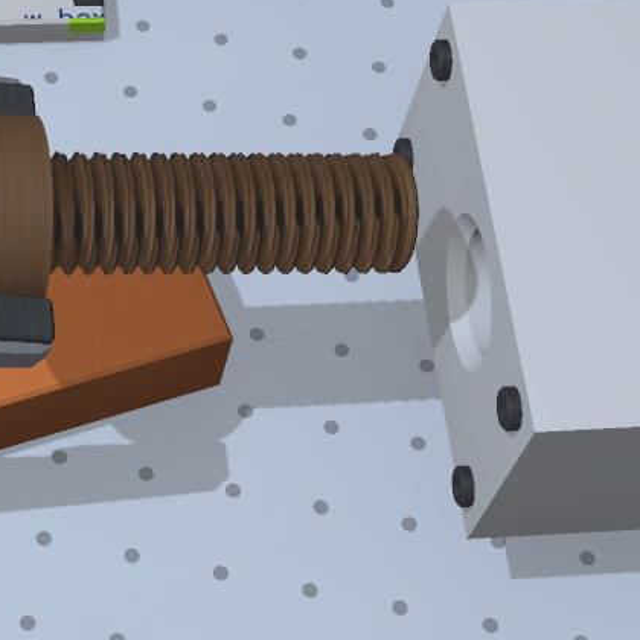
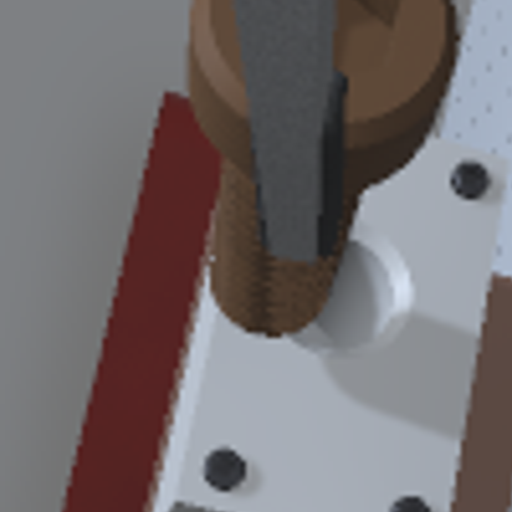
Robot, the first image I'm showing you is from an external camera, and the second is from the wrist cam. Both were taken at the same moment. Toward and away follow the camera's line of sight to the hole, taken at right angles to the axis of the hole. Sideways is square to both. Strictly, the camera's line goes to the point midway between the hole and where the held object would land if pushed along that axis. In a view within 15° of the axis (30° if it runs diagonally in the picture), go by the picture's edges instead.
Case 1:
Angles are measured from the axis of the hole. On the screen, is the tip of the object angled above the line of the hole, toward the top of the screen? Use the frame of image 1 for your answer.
No
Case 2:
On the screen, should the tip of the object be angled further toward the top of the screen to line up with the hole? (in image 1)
Yes
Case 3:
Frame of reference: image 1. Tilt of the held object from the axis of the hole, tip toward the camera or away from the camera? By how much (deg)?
Away, 6°
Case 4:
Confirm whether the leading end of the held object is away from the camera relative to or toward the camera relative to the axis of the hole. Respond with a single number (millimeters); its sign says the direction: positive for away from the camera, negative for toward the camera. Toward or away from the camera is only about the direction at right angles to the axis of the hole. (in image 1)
-6.3
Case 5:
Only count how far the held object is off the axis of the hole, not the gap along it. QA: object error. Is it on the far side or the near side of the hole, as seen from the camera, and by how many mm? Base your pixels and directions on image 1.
Near side, 6.3 mm
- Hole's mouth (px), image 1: [468, 293]
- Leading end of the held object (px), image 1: [399, 213]
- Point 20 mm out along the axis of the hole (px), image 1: [317, 300]
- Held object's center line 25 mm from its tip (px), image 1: [209, 213]
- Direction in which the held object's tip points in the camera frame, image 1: [0.99, 0.00, 0.14]
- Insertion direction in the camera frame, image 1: [1.00, -0.05, 0.04]
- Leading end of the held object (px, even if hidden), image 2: [270, 282]
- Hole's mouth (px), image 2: [338, 286]
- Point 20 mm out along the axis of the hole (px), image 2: [376, 225]
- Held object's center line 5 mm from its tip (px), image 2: [273, 266]
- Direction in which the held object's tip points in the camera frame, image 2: [-0.12, 0.23, 0.97]
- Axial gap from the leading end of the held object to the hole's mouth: 10.2 mm
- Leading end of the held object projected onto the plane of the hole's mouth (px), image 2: [255, 311]
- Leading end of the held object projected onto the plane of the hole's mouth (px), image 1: [477, 209]
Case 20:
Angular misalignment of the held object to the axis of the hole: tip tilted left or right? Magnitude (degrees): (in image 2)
Right, 6°
